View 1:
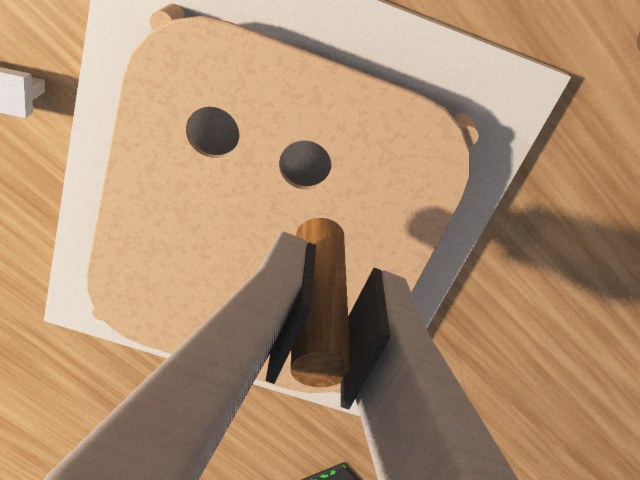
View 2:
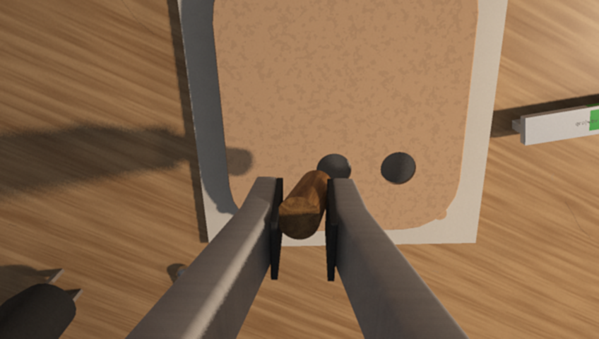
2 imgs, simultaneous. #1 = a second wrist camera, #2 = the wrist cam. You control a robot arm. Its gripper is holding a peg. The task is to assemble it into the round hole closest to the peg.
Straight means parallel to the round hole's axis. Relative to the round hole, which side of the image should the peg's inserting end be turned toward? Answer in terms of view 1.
Right
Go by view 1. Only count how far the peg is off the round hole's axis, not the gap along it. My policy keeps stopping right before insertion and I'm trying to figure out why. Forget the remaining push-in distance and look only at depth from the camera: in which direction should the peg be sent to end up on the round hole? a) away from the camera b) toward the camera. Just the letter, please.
b
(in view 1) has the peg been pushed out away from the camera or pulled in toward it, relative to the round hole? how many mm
pushed out away from the camera, 5.2 mm
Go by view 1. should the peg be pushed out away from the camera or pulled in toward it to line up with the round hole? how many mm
pulled in toward the camera, 5.2 mm
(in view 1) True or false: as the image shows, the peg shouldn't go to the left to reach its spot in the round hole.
False
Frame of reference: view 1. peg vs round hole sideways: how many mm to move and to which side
5.8 mm, left
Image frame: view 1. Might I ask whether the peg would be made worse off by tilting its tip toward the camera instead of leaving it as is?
Yes
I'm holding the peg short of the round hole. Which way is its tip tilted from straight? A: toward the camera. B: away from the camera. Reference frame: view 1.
A
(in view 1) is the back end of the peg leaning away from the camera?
yes
